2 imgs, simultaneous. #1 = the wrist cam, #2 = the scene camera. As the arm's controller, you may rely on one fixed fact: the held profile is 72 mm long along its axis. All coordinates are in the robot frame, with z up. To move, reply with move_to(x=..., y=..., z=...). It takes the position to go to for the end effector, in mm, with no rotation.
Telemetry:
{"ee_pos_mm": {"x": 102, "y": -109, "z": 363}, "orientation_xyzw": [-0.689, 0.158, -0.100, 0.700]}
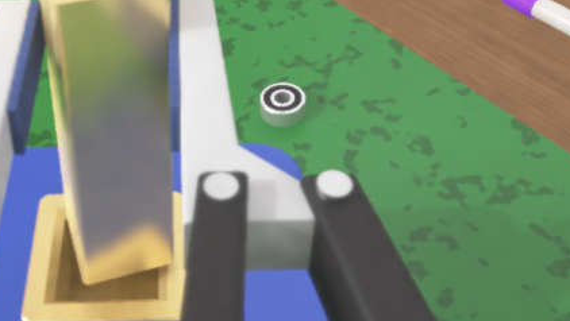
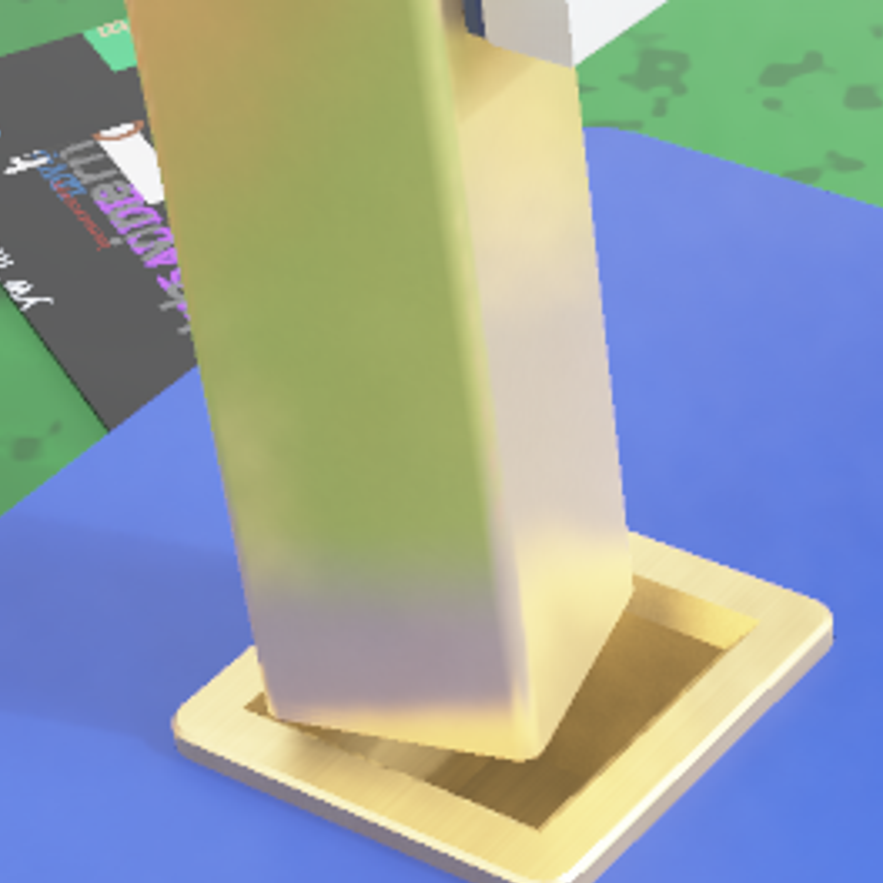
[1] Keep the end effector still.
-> move_to(x=102, y=-109, z=363)
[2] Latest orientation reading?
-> [-0.689, 0.158, -0.100, 0.700]
